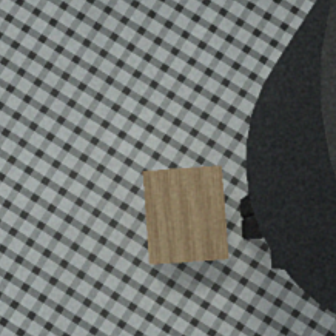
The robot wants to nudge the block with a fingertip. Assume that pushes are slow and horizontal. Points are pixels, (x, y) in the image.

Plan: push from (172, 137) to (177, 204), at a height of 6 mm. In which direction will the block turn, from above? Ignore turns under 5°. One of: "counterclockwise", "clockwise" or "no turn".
no turn
